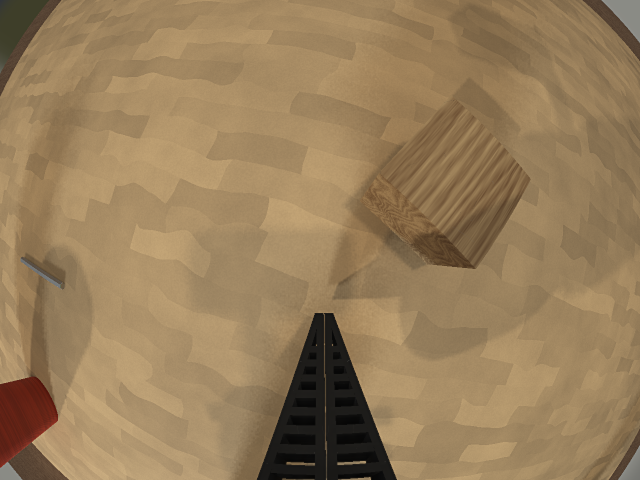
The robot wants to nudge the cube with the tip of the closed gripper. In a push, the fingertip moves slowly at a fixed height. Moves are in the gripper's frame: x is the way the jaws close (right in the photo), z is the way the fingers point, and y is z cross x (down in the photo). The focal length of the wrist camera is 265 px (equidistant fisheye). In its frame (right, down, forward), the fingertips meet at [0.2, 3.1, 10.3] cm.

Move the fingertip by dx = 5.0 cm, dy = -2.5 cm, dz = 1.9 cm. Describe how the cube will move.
It slides, and turns counterclockwise by about 20° (seen from above).

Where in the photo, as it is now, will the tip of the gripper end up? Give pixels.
[441, 236]

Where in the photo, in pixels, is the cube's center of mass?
[441, 189]

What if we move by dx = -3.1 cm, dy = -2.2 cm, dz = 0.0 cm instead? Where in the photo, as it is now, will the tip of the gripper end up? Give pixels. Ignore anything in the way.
[236, 277]
